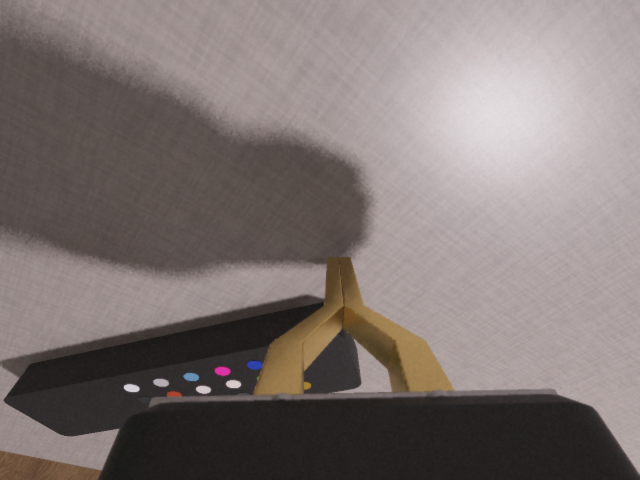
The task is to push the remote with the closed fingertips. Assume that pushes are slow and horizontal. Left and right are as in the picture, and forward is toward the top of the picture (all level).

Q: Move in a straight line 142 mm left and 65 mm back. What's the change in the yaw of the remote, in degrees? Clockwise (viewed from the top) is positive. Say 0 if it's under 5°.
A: 0
